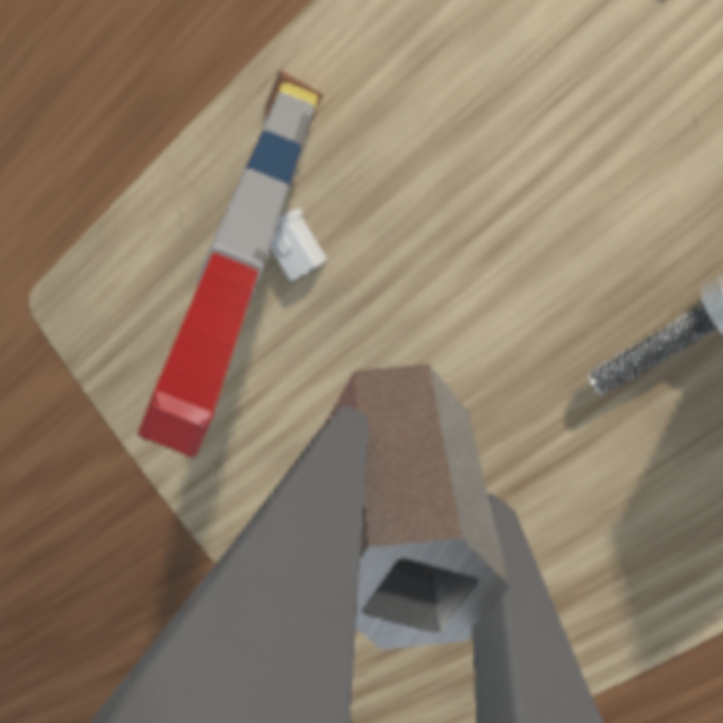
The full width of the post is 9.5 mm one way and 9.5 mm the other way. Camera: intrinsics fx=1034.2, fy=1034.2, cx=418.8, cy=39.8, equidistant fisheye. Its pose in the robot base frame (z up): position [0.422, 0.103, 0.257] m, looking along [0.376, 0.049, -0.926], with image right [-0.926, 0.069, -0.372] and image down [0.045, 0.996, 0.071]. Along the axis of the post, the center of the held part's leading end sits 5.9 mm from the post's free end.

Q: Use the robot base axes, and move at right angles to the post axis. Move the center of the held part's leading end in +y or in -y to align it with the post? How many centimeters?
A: +y, 0.57 cm
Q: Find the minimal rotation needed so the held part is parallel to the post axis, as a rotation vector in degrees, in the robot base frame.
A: [2, 5, 0]
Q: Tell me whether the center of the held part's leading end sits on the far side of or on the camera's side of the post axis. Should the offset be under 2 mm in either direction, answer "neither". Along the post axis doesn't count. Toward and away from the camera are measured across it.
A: Camera's side
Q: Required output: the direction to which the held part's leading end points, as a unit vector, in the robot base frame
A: [0.44, -0.23, -0.87]
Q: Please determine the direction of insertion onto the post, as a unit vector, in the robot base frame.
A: [0.35, -0.20, -0.92]
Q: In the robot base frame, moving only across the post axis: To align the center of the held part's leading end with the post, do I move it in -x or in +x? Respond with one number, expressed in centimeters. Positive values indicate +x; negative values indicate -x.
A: +3.15
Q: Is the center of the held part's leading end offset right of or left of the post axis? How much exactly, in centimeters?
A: Right, 3.00 cm
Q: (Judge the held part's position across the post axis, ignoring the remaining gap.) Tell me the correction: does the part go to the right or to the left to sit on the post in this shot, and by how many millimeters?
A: To the left, 30.0 millimeters
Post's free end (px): (172, 431)
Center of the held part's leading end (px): (395, 416)
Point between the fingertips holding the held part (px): (419, 466)
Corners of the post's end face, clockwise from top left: (154, 402), (205, 422), (189, 459), (140, 440)
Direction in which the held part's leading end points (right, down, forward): [-0.10, -0.27, 0.96]
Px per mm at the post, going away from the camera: 5.3
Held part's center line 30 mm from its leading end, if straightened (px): (389, 568)
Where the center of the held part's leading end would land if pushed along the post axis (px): (396, 392)
